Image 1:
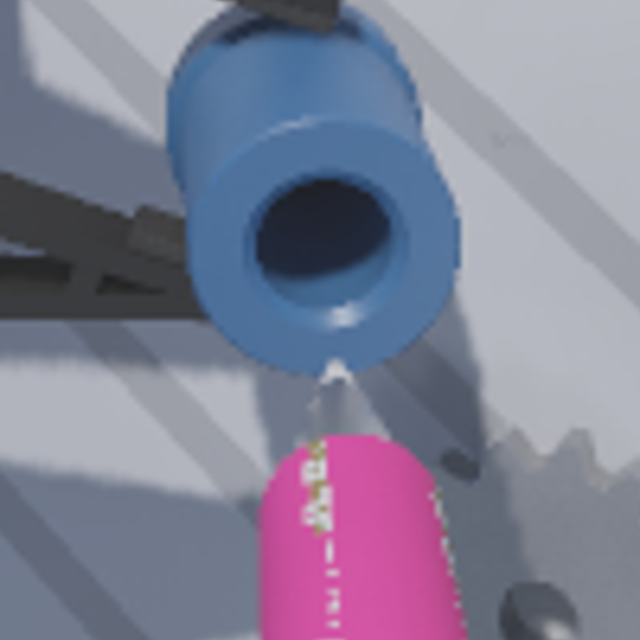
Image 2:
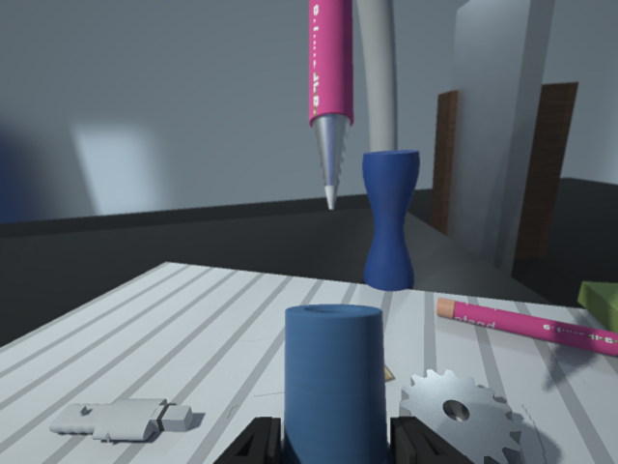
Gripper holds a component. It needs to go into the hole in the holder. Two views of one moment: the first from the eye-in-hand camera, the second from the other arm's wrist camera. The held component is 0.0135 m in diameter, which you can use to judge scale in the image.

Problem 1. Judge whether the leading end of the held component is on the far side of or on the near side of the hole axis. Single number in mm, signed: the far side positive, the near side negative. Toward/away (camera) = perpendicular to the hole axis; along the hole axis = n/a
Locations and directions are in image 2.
-2
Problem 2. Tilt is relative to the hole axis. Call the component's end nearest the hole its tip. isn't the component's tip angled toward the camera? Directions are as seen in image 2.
no
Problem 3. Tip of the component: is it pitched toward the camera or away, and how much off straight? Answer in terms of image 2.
Away, 4°
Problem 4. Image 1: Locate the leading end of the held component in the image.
(335, 367)
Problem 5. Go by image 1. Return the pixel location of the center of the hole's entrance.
(326, 250)
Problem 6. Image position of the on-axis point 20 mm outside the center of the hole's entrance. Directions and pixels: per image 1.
(347, 332)
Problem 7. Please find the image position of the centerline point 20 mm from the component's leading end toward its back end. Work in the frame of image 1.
(346, 477)
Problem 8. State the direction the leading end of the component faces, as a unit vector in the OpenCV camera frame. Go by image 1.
[0.00, -0.20, 0.98]
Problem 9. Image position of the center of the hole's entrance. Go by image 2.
(333, 308)
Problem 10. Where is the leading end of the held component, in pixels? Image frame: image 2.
(331, 208)
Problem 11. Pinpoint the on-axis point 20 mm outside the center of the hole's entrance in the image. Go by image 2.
(332, 240)
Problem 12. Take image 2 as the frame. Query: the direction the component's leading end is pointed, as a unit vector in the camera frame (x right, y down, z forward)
[0.00, 1.00, -0.08]
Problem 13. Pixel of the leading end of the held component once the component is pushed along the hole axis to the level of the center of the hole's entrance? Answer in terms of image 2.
(333, 309)
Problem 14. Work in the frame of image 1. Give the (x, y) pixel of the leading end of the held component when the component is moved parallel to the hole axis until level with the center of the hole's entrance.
(305, 242)
